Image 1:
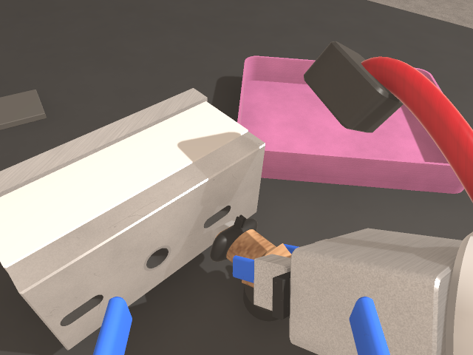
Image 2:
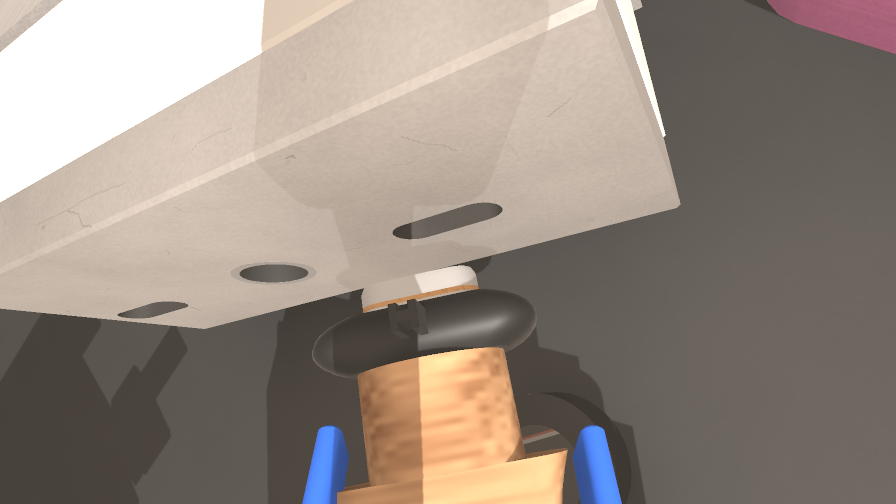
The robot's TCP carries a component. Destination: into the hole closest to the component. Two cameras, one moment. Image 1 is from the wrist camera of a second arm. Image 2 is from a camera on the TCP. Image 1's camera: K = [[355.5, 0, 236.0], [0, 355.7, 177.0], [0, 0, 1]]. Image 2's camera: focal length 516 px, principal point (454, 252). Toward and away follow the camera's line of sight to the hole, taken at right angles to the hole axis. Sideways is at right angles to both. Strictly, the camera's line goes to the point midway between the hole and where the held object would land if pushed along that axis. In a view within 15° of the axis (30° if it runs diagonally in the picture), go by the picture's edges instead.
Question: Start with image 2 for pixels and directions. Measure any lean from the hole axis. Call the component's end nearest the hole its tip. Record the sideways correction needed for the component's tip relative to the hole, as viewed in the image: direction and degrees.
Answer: Right, 4°

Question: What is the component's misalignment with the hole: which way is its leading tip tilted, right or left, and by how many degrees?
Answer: Left, 4 degrees

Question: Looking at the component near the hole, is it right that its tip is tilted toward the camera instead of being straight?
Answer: No

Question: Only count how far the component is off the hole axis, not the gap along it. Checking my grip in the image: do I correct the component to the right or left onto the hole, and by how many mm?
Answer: Right, 6.8 mm

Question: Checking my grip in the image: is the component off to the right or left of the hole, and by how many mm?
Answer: Left, 6.8 mm
